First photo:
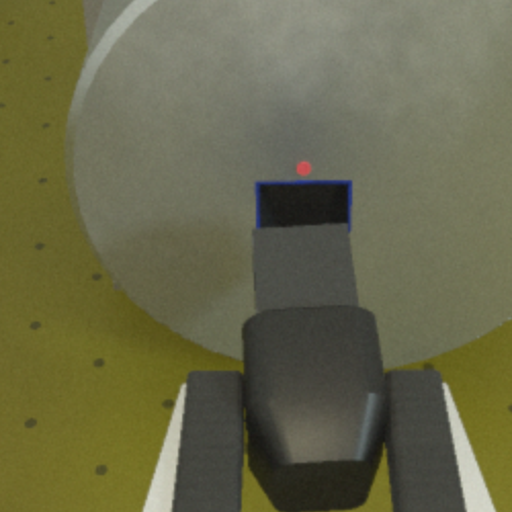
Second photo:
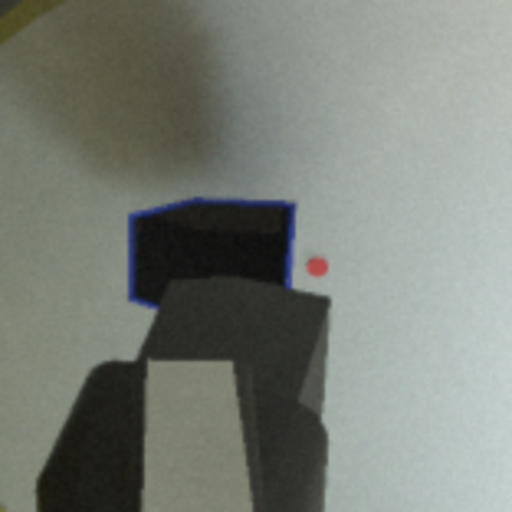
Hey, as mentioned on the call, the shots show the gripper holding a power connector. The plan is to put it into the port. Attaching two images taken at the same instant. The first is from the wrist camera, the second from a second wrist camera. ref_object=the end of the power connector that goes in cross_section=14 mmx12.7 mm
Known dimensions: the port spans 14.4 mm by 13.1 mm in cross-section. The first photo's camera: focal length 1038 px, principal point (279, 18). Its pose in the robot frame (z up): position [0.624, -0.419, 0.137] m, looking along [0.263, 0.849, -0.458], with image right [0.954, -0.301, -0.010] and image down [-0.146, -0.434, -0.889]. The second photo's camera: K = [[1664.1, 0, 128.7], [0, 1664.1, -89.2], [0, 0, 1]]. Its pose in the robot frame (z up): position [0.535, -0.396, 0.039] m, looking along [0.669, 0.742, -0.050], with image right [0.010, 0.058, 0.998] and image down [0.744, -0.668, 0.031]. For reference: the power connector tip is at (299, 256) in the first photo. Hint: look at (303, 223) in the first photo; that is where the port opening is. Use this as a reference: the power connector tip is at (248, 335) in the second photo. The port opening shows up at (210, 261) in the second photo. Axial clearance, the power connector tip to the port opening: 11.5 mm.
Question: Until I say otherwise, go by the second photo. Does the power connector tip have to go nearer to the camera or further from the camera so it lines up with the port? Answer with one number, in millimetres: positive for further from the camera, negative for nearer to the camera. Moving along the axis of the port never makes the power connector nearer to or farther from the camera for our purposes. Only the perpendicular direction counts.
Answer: 1
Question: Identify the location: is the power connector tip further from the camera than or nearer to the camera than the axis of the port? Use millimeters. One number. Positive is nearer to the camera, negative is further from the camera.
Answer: 1
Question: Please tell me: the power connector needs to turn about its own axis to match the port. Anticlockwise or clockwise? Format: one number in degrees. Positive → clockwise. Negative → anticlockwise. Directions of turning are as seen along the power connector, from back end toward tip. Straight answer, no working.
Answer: 0.0
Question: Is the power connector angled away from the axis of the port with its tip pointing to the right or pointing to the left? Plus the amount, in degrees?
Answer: right, 14.5°
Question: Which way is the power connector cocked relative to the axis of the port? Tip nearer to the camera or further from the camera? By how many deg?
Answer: nearer, 3.0°
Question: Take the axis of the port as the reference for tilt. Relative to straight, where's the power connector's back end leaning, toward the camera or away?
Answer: It's leaning away from the camera.
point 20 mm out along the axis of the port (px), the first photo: (308, 319)
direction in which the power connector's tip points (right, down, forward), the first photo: [-0.07, -0.66, 0.74]
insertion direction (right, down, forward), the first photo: [-0.01, -0.46, 0.89]
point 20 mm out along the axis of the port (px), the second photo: (206, 409)
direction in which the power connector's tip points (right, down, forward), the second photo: [0.31, -0.45, 0.84]
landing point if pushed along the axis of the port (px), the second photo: (247, 254)
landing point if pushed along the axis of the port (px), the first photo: (297, 204)
